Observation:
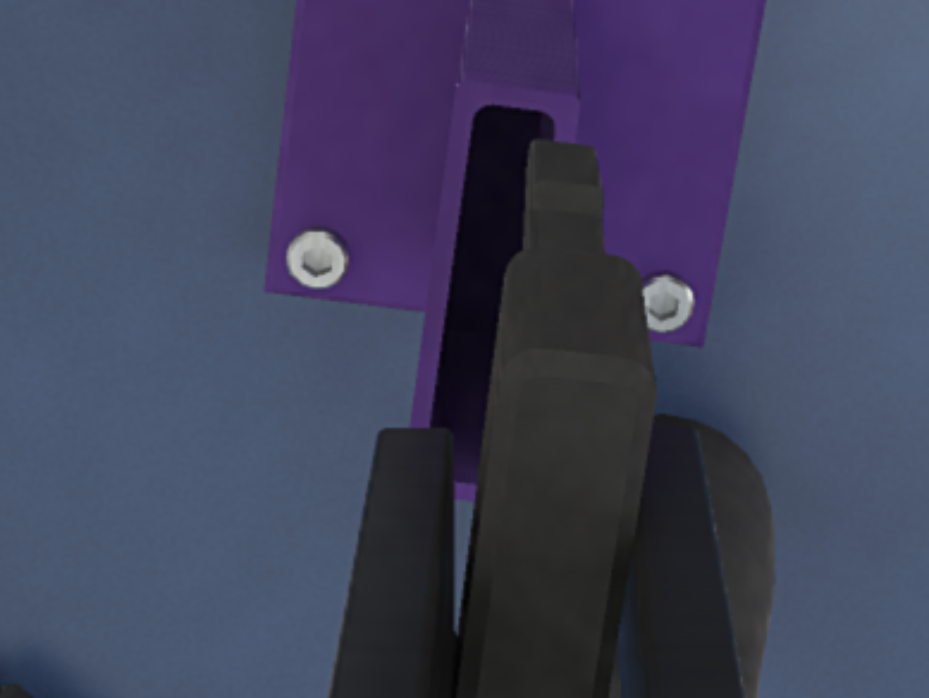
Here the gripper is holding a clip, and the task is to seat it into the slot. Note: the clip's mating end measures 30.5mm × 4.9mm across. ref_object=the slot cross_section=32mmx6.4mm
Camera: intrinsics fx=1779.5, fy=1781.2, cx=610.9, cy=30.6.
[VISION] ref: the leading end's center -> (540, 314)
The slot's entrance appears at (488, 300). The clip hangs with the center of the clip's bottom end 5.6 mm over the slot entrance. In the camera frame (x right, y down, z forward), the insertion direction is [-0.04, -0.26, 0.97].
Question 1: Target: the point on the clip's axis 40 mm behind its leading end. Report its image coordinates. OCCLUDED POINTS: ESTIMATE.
(538, 621)
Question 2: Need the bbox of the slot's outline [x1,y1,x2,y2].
[427, 107, 552, 483]
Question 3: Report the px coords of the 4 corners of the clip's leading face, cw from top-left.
(531, 138), (597, 146), (548, 480), (485, 473)
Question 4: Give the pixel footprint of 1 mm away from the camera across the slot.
11.8
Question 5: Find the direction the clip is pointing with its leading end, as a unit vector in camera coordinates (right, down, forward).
[-0.04, -0.26, 0.97]
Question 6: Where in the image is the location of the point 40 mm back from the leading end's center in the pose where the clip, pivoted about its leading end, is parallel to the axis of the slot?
(538, 621)
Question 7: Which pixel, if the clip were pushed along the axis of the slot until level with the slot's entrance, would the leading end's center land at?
(540, 284)
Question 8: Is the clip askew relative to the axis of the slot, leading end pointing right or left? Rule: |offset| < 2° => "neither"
neither
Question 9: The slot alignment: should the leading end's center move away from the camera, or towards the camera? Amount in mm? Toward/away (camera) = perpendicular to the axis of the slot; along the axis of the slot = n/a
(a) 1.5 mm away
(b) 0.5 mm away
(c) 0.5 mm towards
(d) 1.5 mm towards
a
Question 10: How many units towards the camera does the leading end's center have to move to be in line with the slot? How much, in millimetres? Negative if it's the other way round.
-1.5
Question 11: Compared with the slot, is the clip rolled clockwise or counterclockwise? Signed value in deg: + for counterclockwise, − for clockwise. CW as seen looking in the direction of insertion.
1
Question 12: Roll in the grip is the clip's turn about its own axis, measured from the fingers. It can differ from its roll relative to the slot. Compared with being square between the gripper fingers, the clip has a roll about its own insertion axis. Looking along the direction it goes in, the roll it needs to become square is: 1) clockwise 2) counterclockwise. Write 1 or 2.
2
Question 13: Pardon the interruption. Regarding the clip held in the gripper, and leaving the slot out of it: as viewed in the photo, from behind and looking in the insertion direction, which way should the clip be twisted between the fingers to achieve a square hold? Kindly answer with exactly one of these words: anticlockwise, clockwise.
anticlockwise
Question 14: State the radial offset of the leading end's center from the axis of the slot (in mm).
4.3 mm
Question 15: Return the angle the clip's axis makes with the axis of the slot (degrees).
0°
